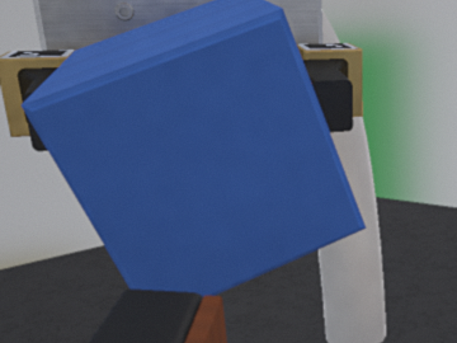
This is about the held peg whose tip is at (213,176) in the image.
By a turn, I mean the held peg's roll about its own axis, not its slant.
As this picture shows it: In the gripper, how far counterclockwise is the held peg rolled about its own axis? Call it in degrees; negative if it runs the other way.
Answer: 19
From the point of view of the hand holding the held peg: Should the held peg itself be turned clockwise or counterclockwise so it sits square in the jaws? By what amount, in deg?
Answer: Counterclockwise, 19°
